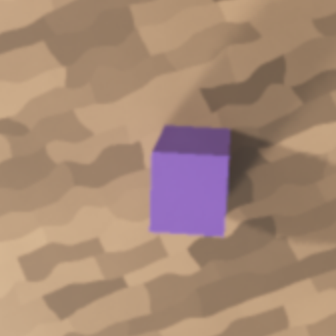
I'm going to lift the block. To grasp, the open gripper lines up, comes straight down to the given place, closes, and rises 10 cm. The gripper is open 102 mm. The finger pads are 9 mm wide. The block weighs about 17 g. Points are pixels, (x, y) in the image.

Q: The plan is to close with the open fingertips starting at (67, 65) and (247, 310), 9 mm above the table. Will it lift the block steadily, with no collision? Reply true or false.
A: false
